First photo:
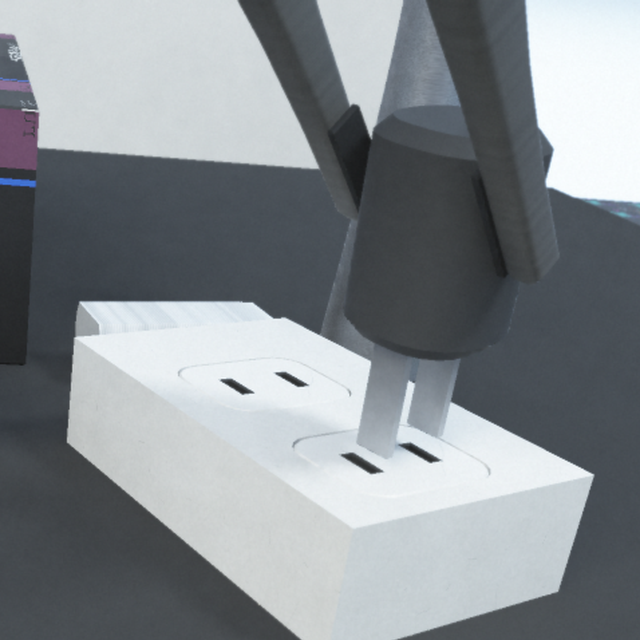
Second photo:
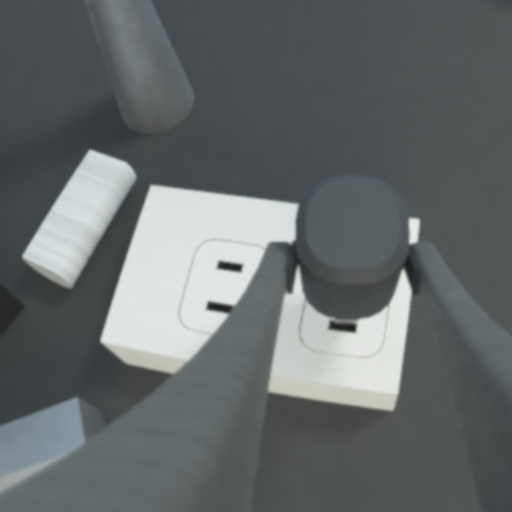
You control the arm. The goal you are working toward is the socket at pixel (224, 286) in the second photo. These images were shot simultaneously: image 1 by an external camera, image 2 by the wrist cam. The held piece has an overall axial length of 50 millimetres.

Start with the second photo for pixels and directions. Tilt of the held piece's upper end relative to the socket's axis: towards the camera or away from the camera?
towards
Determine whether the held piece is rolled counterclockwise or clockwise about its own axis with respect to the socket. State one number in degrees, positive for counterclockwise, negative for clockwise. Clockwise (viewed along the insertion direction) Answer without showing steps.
9
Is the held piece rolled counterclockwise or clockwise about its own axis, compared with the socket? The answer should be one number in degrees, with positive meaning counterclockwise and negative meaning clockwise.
9
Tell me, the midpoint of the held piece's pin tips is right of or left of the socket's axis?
right
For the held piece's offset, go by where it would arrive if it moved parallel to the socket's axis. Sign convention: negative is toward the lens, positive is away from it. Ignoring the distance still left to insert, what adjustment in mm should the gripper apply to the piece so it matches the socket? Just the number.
14.2
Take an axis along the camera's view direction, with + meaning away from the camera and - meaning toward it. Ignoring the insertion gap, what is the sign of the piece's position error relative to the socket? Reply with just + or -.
-
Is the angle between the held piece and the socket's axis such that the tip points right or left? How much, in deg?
left, 1 degree
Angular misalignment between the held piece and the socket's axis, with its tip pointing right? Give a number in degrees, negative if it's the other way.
-1
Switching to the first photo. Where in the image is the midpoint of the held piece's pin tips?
(399, 441)
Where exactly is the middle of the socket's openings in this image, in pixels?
(264, 382)
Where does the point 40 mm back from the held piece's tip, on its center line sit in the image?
(451, 194)
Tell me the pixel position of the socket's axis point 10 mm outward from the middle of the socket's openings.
(272, 330)
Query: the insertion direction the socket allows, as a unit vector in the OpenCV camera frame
[-0.10, 0.89, 0.45]
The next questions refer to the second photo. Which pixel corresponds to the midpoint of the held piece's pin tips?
(346, 297)
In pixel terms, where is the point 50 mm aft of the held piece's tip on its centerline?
(352, 223)
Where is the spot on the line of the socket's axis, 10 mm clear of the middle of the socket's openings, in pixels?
(217, 272)
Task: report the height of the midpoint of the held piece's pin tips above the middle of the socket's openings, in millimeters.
2.7 mm
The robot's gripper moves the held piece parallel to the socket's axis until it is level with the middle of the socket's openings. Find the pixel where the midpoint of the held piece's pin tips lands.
(346, 301)
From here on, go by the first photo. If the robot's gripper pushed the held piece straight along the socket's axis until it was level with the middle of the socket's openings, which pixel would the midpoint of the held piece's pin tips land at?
(396, 456)
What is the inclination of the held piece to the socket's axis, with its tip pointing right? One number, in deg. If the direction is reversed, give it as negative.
1
